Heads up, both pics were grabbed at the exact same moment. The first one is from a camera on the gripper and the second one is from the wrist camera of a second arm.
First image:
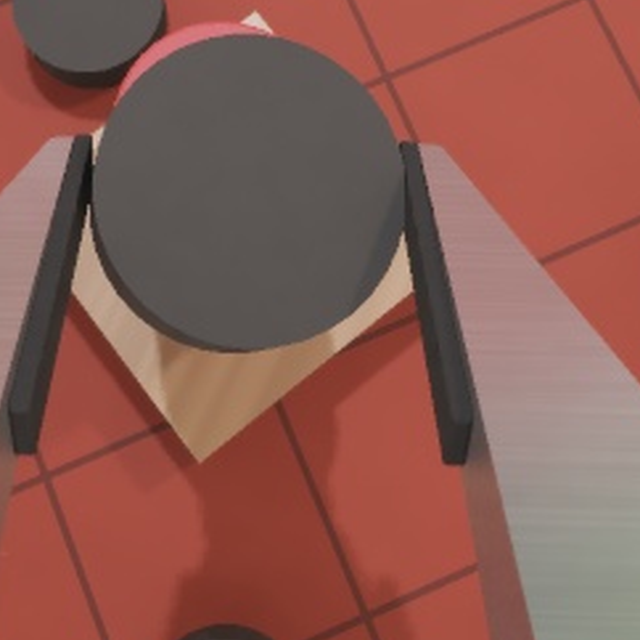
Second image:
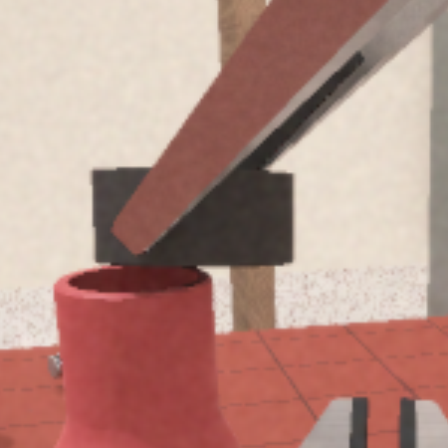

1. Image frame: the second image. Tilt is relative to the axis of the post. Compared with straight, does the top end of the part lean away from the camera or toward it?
away
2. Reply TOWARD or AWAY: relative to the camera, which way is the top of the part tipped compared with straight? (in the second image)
AWAY
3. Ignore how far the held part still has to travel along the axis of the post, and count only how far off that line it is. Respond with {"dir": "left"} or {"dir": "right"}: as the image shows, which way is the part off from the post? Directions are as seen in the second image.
{"dir": "right"}
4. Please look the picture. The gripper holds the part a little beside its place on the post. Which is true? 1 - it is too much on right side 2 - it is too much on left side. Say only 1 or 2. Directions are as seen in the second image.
1
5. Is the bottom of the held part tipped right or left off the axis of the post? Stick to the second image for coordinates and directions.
Left
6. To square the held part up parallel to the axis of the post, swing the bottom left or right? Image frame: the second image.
Right
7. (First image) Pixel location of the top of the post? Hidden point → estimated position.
(220, 124)
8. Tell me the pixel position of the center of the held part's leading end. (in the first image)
(231, 208)
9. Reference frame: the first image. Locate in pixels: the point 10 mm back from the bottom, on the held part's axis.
(247, 191)
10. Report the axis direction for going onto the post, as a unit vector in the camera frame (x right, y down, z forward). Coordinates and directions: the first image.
[0.01, 0.22, 0.98]
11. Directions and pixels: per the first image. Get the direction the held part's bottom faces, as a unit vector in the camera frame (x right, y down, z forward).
[-0.14, 0.22, 0.96]
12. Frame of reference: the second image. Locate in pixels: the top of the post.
(133, 278)
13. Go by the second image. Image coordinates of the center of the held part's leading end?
(195, 262)
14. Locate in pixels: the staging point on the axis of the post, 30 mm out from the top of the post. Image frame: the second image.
(116, 63)
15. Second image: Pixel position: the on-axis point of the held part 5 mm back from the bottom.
(195, 228)
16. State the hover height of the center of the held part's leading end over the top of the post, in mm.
2 mm
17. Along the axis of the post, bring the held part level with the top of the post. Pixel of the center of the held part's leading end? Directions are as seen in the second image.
(196, 278)
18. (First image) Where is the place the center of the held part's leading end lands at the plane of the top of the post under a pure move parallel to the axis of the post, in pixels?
(232, 211)
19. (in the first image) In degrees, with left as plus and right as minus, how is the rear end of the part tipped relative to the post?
-9°
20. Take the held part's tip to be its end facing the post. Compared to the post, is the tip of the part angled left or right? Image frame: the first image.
Left.
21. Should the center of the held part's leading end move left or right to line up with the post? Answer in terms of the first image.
Left
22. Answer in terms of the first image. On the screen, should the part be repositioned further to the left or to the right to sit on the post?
It should be repositioned further to the left.
